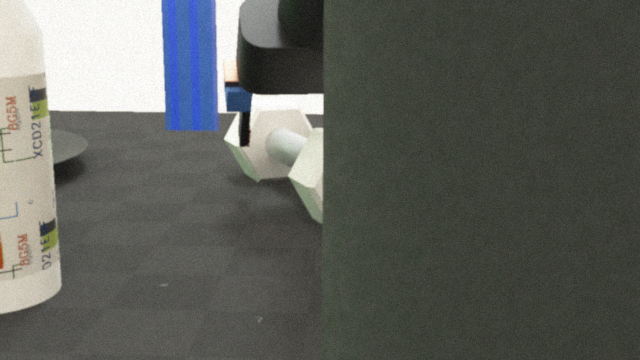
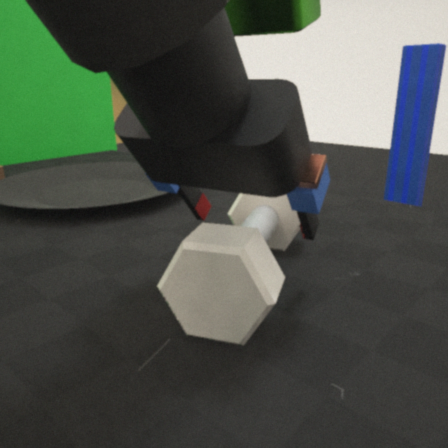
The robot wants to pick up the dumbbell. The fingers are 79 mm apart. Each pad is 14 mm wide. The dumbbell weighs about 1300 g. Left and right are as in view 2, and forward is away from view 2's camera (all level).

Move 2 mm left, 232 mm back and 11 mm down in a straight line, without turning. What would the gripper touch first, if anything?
The dumbbell
